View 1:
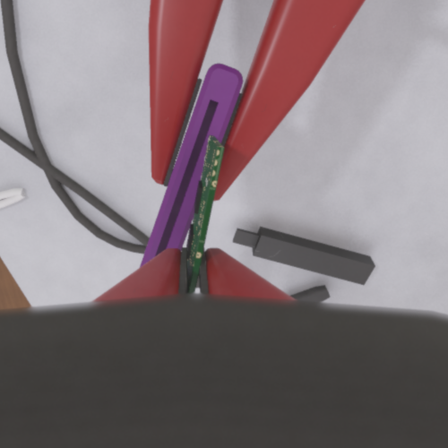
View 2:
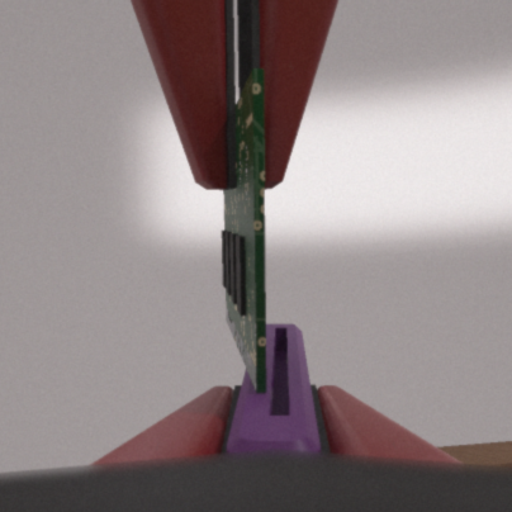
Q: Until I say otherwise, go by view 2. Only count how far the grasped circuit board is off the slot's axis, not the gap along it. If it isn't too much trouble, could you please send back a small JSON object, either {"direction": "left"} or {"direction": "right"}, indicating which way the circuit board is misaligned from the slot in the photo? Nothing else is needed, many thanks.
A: {"direction": "left"}
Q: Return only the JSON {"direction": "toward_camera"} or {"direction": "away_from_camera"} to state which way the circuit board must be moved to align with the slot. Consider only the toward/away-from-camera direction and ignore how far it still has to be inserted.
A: {"direction": "toward_camera"}
